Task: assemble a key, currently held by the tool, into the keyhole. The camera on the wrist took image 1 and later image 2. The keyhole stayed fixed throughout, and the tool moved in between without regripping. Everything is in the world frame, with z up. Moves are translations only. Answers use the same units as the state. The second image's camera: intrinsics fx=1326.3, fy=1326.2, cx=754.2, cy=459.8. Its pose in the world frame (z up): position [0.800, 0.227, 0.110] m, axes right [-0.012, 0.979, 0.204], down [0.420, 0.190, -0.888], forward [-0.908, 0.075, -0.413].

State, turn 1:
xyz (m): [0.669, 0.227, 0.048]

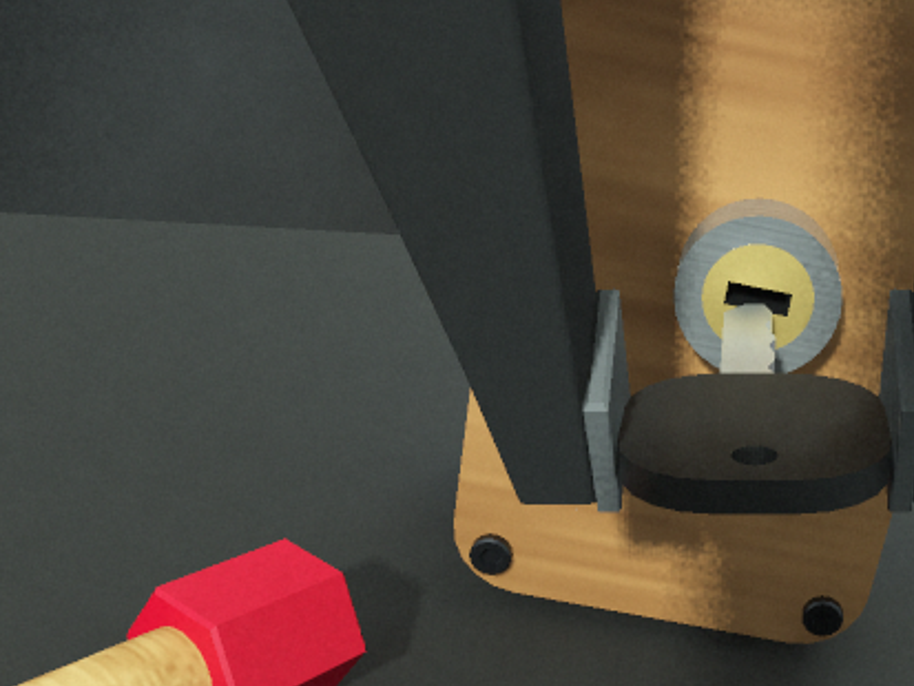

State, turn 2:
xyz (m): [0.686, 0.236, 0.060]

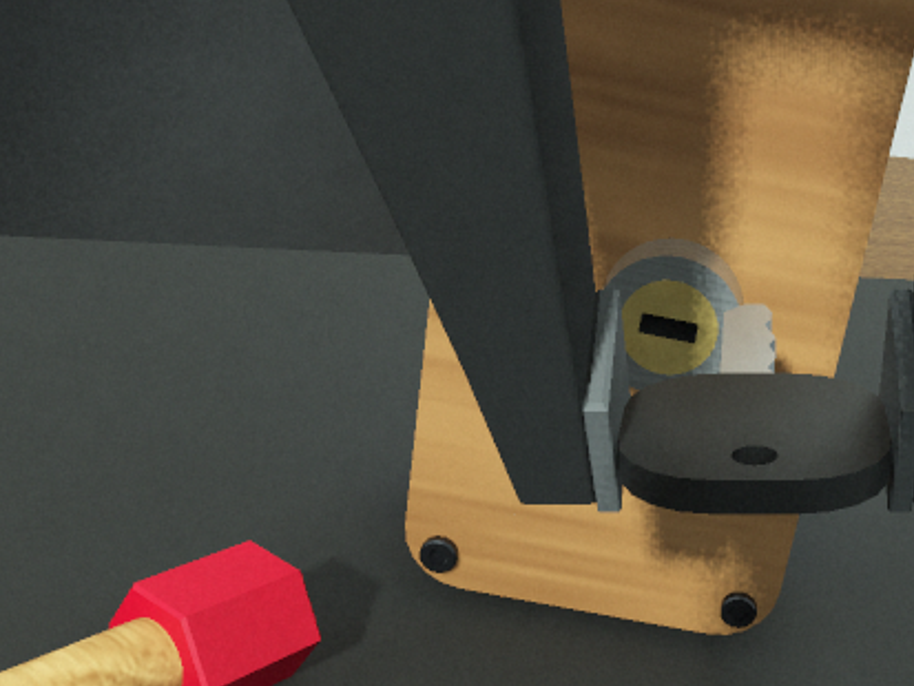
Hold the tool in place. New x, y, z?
[0.686, 0.236, 0.060]
